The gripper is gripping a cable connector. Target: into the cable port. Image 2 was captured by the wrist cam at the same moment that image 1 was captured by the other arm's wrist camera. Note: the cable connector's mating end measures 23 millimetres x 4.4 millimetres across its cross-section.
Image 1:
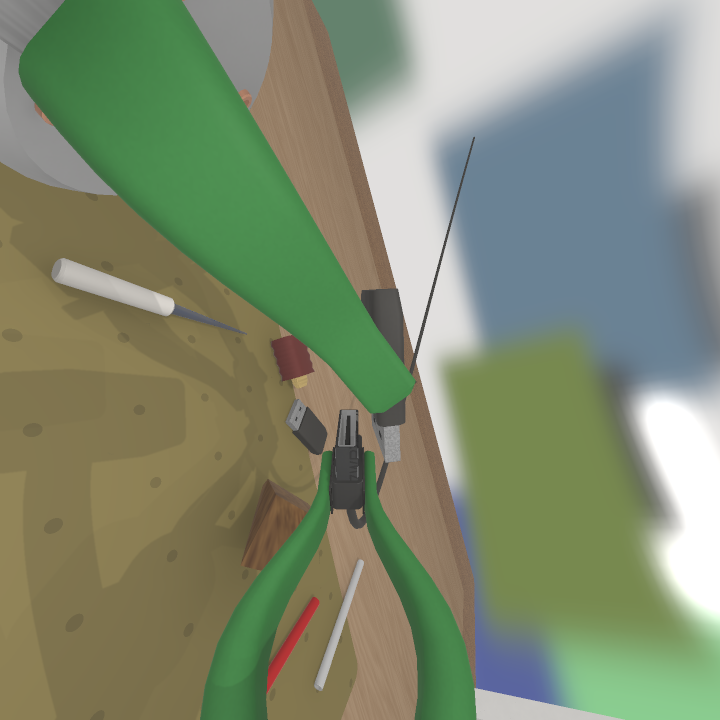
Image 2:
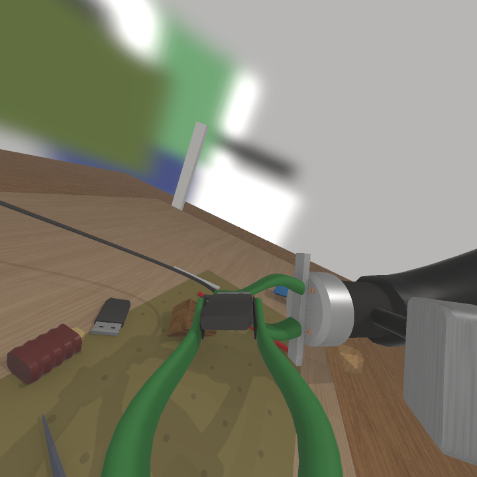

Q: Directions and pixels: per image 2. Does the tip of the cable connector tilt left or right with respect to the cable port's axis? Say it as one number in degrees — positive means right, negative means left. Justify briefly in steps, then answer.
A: Tip at (234, 295)
30 mm back along its center line: (229, 309)
If it were straight, that would be at (233, 306)
The difference has a component of 4.3 px left
At about 1.81 px/mm, that's 4.3 / 1.81 = 2.4 mm
Its tail end leans asin(2.4 / 30) = 5° that way, so its tip points right
So: 5
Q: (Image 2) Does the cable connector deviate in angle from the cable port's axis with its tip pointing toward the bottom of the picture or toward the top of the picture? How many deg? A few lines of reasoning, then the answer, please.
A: Tip at (234, 295)
30 mm back along its center line: (229, 309)
If it were straight, that would be at (233, 306)
The difference has a component of 3.2 px toward the bottom of the picture
At about 1.84 px/mm, that's 3.2 / 1.84 = 1.7 mm
Its tail end leans asin(1.7 / 30) = 3° that way, so its tip points toward the top of the picture
So: 3° up
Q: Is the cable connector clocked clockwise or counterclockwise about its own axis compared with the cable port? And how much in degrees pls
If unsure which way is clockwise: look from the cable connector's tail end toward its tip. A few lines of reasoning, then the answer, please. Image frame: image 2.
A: Across its tip, its midline runs from (218, 295) to (250, 294)
Matched to the cable port, that would run from (218, 293) to (250, 296)
So it's rolled about 7° counterclockwise
So: 7° counterclockwise
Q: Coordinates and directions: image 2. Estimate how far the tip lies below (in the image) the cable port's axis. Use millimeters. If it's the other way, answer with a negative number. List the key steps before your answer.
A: Tip at (234, 295), cable port at (216, 310)
Gap along the axis ≈ 1.1 mm
Pushed straight in, it lands at (234, 294)
Its miss has a component of 15.7 px toward the top of the picture
Scale that way ≈ 1.42 px/mm
Offset = 15.7 / 1.42 = 11.1 mm
So: -11.1
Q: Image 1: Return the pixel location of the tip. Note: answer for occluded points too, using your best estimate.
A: (384, 441)
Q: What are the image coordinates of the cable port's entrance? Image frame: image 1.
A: (347, 426)
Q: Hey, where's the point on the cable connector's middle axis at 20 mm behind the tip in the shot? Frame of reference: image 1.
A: (381, 382)
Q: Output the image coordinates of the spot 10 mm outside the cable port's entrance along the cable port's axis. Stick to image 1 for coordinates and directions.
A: (347, 401)
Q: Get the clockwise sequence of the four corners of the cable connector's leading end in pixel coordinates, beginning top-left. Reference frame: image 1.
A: (372, 426), (384, 424), (400, 461), (385, 463)
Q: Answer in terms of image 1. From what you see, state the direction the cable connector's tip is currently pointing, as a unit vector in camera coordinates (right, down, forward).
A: [0.07, 0.96, 0.27]
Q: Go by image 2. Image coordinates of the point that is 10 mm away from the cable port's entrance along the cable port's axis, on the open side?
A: (215, 314)
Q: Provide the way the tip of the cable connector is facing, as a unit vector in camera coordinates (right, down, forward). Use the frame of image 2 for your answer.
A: [0.07, -0.01, 1.00]
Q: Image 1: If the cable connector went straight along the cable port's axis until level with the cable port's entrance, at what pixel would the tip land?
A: (384, 444)
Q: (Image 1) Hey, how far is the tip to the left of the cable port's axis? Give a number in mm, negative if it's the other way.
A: -12.5
